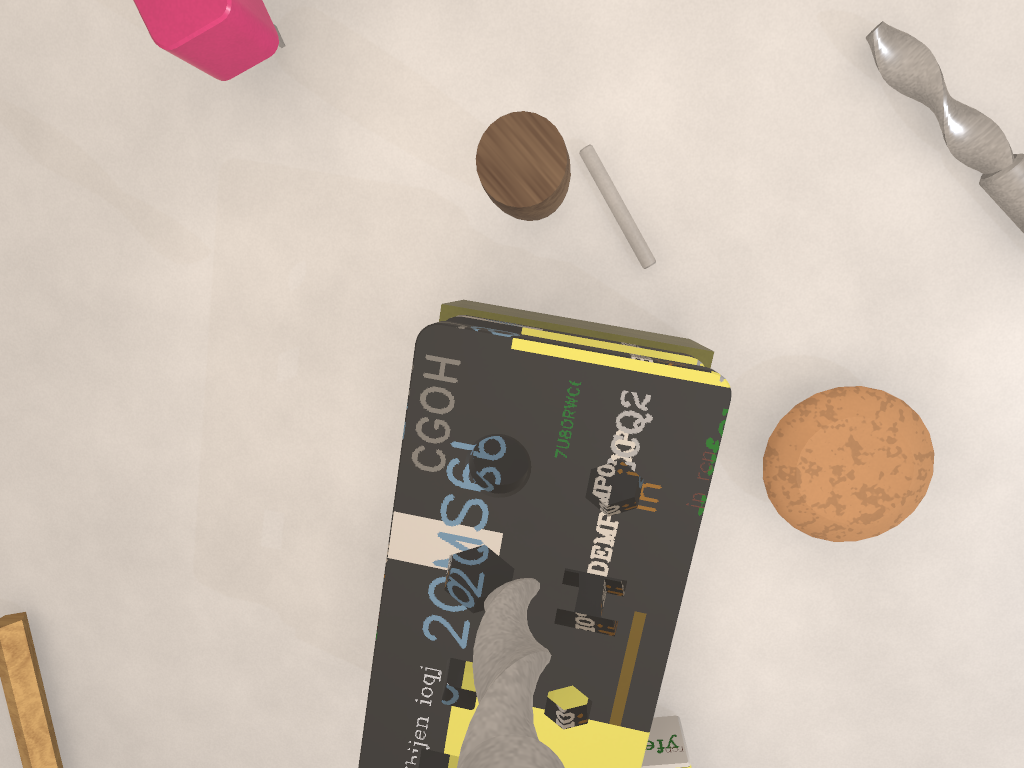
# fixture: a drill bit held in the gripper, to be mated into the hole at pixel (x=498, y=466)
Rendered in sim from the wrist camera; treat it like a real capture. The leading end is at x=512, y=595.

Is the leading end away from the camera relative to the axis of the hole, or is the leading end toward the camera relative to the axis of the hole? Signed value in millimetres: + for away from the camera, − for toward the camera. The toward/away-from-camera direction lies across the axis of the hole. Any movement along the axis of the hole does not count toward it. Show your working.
Leading end at x=512, y=595, hole at x=498, y=466
Gap along the axis ≈ 27.1 mm
Pushed straight in, it lands at x=523, y=533
Its miss has a component of 57.6 px away from the camera
Scale that way ≈ 4.07 px/mm
Offset = 57.6 / 4.07 = 14.2 mm
Final answer: 14.2
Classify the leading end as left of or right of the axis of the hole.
right
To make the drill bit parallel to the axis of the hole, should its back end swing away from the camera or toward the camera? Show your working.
If it were straight, the drill bit would be seen about 31° from end-on
It's seen about 20° from end-on
Its back end leans 31 - 20 = 11° toward the camera, so its leading end points away from the camera
Final answer: away
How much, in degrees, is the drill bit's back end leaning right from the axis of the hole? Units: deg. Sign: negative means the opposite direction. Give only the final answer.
3
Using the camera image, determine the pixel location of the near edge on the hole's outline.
x=505, y=438
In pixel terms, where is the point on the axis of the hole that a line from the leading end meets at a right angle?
x=479, y=512
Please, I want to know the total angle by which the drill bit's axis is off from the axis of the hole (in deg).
12 degrees
